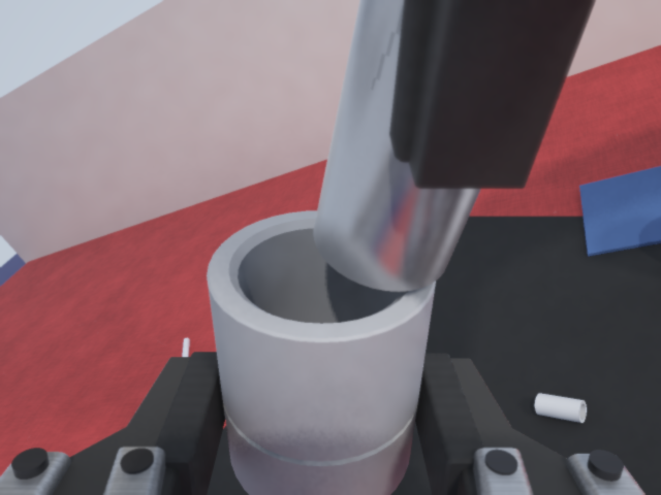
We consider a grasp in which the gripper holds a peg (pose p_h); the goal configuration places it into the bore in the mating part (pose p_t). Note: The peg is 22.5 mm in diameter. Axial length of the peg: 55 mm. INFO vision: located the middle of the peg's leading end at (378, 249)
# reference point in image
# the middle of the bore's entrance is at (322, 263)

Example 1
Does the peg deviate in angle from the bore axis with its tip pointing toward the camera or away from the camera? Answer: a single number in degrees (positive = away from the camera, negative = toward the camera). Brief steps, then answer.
If it were straight, the peg would be seen about 58° from end-on
It's seen about 50° from end-on
Its rear end leans 58 - 50 = 8° toward the camera, so its tip points away from the camera
Answer: 8
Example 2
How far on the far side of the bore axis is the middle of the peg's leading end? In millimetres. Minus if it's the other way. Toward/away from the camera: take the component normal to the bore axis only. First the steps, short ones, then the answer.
Tip at (378, 249), bore at (322, 263)
Gap along the axis ≈ 2.3 mm
Pushed straight in, it lands at (377, 260)
Its miss has a component of 4.9 px away from the camera
Scale that way ≈ 3.33 px/mm
Offset = 4.9 / 3.33 = 1.5 mm
Answer: 1.5
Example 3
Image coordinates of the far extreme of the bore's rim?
(327, 222)
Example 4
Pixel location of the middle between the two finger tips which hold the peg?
(432, 90)
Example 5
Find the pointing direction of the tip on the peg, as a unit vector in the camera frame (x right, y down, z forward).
[-0.17, 0.73, 0.66]
